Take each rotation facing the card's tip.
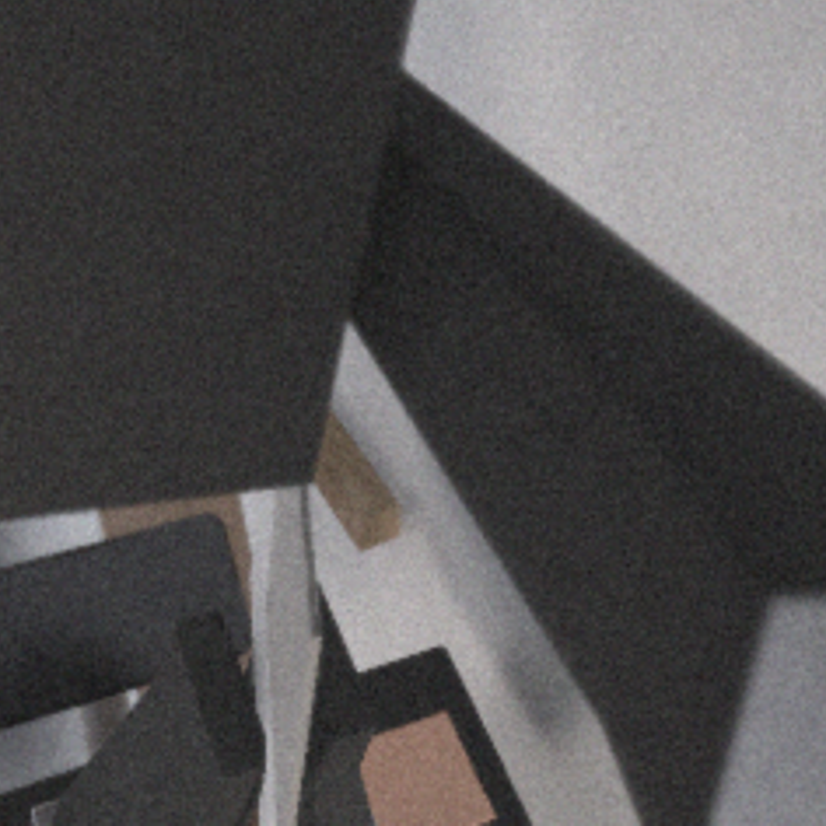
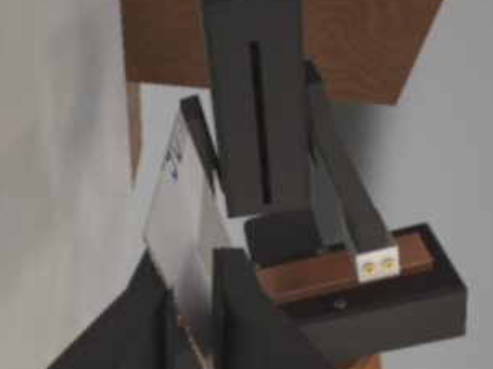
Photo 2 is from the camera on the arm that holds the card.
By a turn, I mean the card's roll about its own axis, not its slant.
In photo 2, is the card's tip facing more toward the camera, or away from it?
Away

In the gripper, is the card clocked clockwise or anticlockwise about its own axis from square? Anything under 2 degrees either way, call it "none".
Clockwise

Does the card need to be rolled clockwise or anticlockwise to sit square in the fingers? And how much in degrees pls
21 degrees anticlockwise
